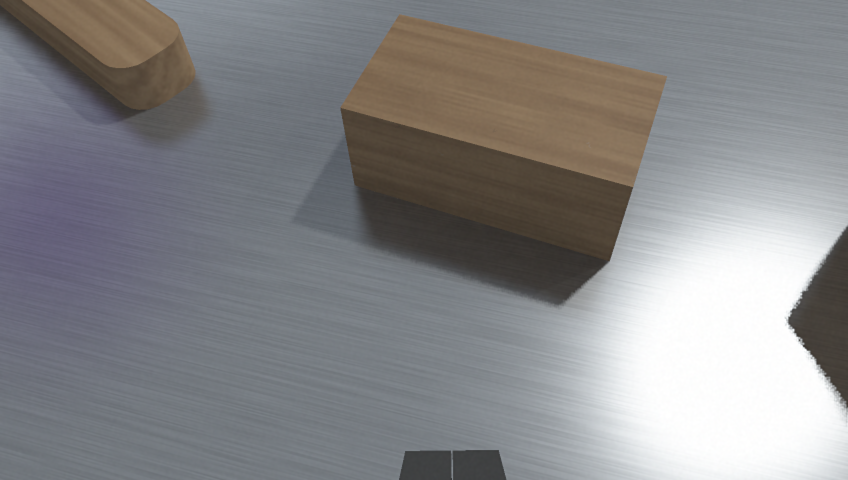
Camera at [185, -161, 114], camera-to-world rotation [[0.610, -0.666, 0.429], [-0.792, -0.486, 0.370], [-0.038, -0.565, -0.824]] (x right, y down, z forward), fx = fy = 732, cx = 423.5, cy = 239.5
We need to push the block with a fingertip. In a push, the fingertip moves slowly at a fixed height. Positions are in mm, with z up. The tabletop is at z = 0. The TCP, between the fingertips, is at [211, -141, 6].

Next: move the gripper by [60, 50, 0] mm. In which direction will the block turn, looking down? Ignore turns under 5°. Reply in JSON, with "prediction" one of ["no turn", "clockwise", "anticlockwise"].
{"prediction": "clockwise"}

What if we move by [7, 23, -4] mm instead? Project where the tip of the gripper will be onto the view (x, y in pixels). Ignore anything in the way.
[367, 363]

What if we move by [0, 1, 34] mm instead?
[439, 371]

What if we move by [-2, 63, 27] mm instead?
[94, 169]

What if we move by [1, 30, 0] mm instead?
[308, 358]
